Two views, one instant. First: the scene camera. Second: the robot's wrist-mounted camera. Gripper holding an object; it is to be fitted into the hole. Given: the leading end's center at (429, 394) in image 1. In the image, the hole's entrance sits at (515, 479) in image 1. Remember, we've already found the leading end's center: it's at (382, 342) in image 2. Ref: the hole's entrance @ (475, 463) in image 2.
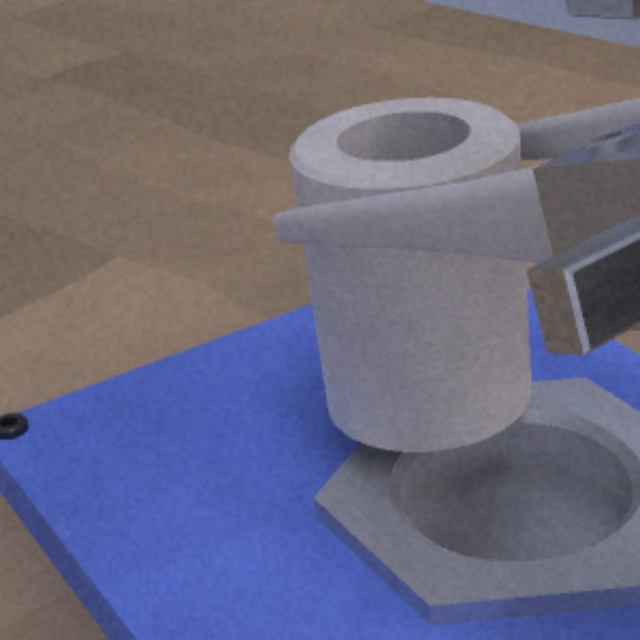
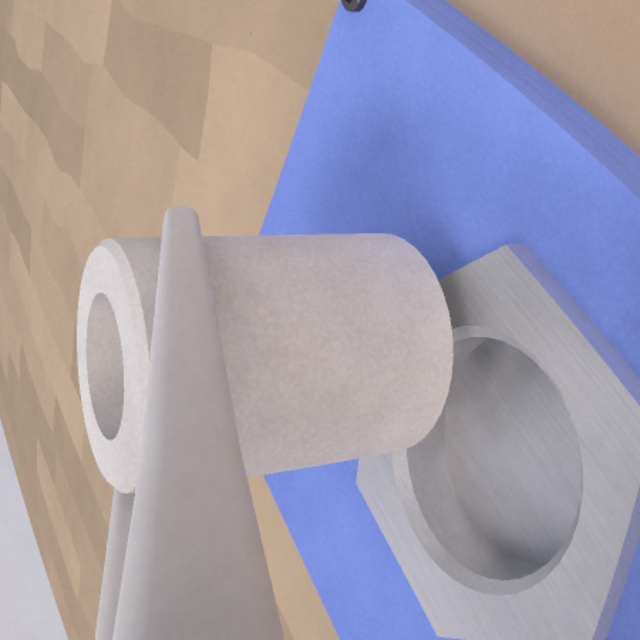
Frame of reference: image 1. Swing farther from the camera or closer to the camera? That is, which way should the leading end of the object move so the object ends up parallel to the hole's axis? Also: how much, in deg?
2 degrees farther

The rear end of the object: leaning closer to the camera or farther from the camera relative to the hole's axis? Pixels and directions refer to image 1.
farther

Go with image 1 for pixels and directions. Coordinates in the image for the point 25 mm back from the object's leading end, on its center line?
(417, 274)

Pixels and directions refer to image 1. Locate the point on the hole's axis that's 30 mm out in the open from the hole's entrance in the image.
(513, 331)

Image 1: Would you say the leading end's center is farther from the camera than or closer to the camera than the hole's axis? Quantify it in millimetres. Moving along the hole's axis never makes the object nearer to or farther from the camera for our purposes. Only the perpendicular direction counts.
23.0 mm farther

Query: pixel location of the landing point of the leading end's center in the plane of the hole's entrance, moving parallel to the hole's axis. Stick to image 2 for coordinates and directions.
(398, 340)

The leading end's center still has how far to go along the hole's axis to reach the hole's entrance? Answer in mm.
3.6 mm

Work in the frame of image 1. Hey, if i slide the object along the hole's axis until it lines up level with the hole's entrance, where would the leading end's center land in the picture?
(430, 410)

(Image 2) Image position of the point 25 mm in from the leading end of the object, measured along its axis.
(256, 354)

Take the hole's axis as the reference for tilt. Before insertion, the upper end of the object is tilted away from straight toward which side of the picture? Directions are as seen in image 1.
Left

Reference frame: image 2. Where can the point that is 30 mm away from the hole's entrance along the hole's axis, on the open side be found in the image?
(321, 504)
